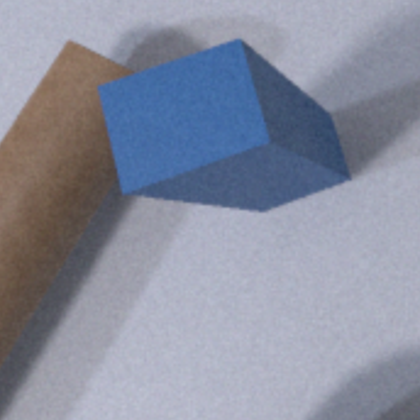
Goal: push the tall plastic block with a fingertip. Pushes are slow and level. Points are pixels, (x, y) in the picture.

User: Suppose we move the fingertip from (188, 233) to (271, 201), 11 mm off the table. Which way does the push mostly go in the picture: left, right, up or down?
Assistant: right

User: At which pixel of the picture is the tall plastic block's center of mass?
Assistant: (254, 143)

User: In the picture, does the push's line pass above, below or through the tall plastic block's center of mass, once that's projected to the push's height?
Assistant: Below it

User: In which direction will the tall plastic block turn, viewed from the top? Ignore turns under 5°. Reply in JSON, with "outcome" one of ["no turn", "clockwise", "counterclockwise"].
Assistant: {"outcome": "counterclockwise"}
